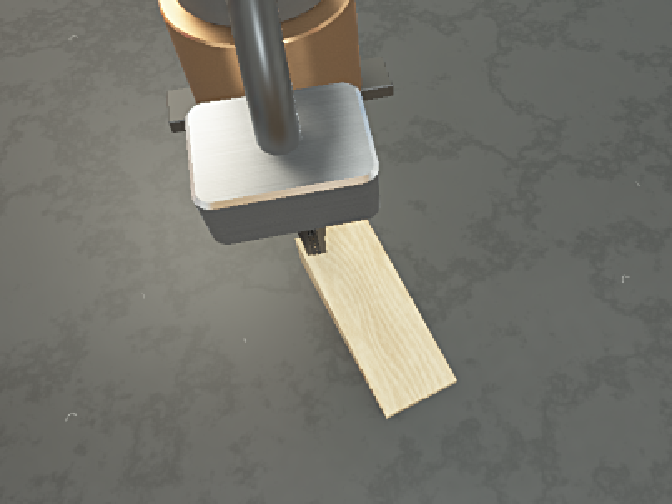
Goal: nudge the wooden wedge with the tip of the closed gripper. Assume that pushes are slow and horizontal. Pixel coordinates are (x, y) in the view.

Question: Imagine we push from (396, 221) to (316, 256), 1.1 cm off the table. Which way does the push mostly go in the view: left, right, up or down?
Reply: left

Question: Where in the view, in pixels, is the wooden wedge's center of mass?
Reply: (362, 292)

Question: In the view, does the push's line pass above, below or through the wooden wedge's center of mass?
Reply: Above it

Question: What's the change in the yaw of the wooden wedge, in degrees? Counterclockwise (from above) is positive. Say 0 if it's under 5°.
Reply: 35
